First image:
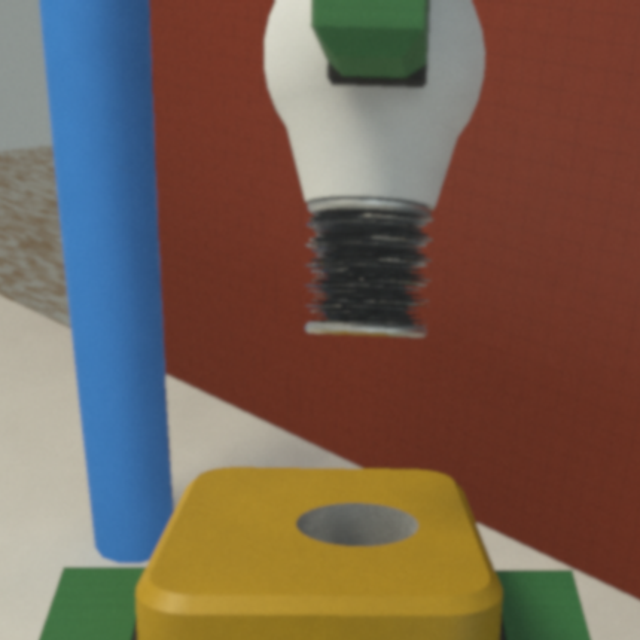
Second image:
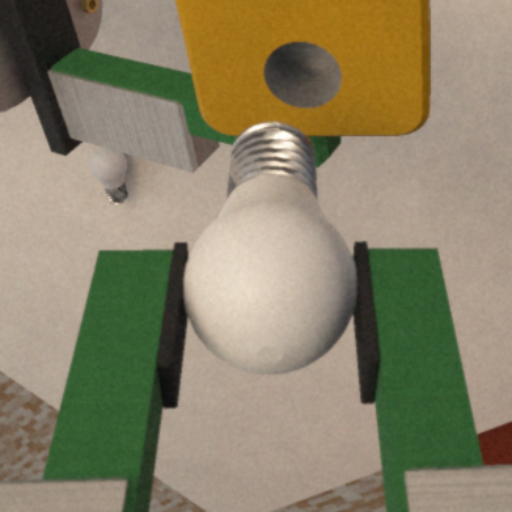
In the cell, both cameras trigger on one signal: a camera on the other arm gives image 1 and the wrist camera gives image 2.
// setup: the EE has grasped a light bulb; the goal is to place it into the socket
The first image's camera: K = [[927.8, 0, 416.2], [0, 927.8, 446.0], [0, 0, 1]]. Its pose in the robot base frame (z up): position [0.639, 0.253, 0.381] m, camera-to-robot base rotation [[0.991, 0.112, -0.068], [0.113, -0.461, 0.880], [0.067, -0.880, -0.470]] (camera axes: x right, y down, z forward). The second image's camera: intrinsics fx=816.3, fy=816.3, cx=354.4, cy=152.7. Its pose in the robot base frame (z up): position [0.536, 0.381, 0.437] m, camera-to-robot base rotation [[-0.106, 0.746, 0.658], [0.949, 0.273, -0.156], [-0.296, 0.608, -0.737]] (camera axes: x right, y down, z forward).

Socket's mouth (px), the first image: [357, 523]
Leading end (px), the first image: [366, 334]
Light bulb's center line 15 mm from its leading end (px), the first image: [370, 195]
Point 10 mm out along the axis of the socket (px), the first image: [359, 442]
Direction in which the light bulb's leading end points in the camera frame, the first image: [-0.04, 0.99, 0.12]
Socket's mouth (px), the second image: [302, 75]
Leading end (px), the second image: [273, 153]
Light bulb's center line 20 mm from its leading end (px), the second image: [271, 239]
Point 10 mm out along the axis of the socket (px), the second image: [294, 106]
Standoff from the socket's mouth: 22.9 mm
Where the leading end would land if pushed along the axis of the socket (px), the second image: [293, 77]
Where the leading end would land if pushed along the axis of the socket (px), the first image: [361, 528]
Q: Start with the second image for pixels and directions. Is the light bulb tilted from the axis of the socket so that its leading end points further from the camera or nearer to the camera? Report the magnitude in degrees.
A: 2 degrees further
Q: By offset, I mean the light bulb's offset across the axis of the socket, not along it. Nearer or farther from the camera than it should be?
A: farther
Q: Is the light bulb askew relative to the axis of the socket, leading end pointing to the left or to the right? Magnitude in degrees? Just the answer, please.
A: 9 degrees left
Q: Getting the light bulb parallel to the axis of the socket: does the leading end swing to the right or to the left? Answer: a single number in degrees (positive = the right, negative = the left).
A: 9
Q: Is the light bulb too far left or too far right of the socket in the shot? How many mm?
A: Left, 1.6 mm
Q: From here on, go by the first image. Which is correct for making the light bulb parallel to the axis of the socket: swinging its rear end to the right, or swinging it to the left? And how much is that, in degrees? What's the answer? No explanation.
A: 0 degrees
